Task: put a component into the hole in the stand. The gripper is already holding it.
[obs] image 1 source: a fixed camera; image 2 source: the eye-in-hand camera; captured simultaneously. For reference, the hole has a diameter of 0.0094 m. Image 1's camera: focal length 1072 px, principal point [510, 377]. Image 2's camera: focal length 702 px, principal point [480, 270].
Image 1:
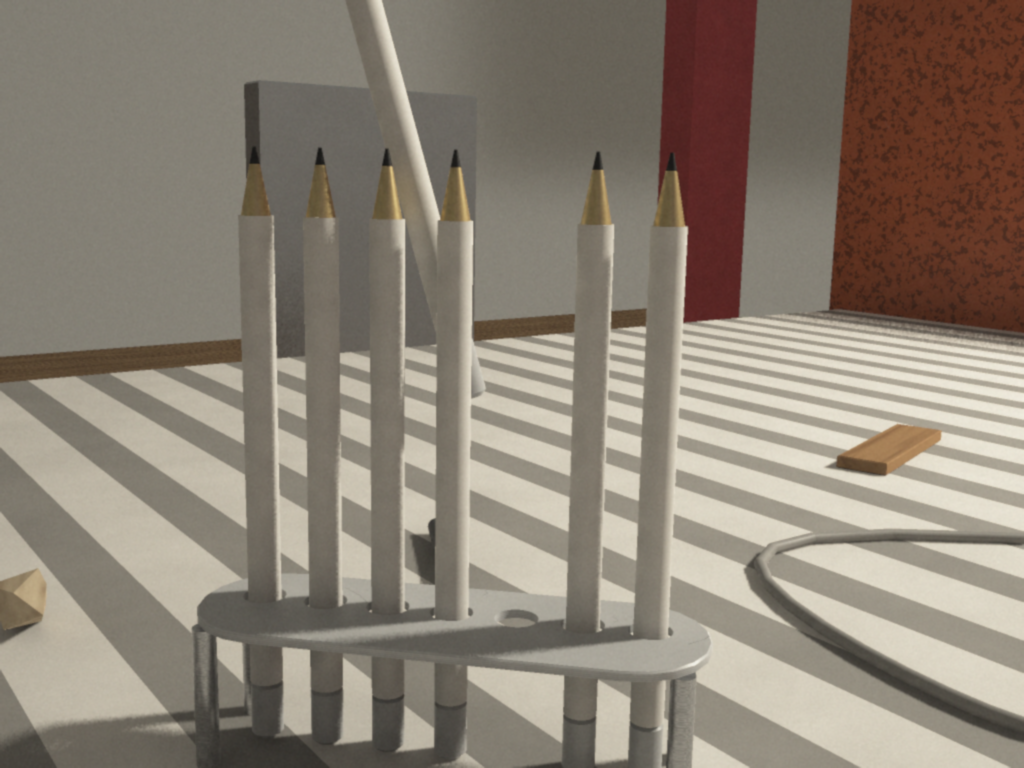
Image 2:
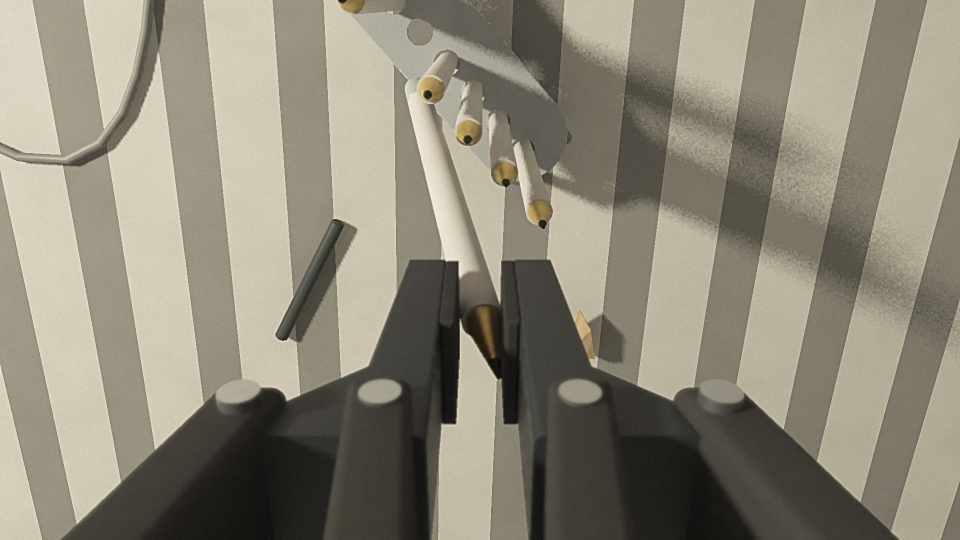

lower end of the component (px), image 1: [470, 397]
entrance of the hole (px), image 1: [516, 618]
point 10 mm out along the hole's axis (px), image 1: [517, 573]
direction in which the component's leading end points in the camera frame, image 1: [0.26, 0.96, 0.11]
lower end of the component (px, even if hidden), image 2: [416, 87]
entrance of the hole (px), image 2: [420, 32]
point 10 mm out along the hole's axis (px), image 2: [417, 33]
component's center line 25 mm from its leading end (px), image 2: [425, 118]
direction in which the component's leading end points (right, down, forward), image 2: [-0.17, -0.55, 0.82]
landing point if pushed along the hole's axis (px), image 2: [427, 73]
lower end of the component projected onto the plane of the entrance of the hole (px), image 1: [468, 599]
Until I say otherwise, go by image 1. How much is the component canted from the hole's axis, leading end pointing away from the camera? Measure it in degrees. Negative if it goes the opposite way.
-4
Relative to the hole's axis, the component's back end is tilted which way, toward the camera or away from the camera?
away
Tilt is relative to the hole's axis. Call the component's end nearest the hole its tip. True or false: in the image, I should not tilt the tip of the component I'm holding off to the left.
False
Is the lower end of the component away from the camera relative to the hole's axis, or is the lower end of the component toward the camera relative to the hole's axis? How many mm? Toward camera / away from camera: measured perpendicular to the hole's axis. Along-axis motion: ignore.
9.9 mm away
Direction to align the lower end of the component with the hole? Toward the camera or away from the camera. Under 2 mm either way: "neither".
toward
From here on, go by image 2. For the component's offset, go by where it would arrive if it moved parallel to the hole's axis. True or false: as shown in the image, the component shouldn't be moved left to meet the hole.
False
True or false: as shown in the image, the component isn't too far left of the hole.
True
